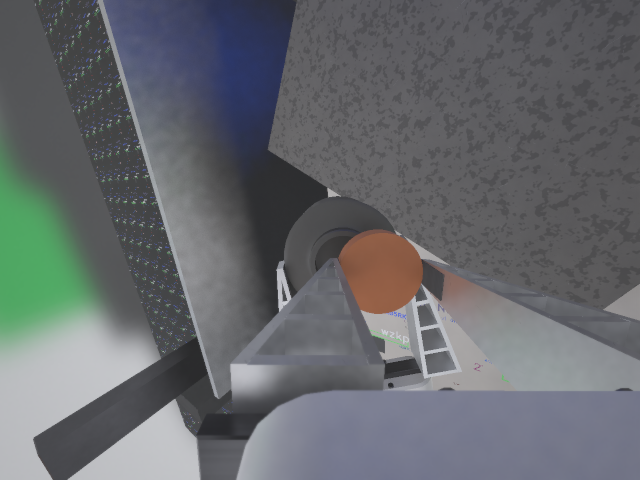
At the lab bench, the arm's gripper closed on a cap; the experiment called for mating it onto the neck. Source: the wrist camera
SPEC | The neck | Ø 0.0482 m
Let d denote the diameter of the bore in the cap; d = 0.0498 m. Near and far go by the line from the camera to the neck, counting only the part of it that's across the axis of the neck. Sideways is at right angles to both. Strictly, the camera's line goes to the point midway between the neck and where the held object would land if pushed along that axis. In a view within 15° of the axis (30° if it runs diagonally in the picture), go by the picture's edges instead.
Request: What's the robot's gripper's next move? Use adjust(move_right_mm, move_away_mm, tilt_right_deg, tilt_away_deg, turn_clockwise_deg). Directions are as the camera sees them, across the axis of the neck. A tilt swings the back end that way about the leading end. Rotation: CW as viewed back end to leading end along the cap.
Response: adjust(-19.8, -10.4, -2, -1, 0)
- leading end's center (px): [375, 267]
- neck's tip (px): [343, 263]
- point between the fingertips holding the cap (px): [378, 269]
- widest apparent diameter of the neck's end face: 66 px
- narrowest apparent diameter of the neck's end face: 63 px
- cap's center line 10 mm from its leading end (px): [379, 272]
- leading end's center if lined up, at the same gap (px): [343, 264]
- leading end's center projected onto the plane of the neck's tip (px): [374, 266]
